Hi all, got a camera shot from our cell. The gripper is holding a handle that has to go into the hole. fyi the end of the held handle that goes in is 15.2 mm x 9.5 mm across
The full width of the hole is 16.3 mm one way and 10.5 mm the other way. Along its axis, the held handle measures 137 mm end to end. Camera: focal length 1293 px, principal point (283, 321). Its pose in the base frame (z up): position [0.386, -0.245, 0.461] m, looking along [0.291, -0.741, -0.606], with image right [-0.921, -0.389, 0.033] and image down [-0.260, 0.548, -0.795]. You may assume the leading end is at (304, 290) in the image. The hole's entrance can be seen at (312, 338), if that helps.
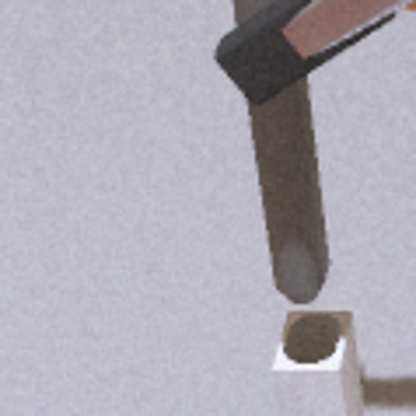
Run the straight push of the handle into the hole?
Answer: Yes. It's lined up and straight, so push it straight in.

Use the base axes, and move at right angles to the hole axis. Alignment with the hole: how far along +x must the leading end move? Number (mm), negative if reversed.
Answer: 0

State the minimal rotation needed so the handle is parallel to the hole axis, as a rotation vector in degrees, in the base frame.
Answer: [0, 0, 0]

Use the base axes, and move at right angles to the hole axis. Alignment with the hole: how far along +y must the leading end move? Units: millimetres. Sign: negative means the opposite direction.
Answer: 0

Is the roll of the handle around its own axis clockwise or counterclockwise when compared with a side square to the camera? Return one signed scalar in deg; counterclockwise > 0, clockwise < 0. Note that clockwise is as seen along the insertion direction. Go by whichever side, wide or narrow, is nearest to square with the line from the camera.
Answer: -13

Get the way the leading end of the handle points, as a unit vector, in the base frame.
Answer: [-0.15, -0.03, -0.99]

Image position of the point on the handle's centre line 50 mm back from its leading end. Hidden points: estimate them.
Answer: (271, 45)

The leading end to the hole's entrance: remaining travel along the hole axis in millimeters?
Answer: 11 mm

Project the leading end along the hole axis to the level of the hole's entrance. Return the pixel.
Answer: (311, 338)

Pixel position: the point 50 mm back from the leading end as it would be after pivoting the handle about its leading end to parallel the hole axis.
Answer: (269, 45)
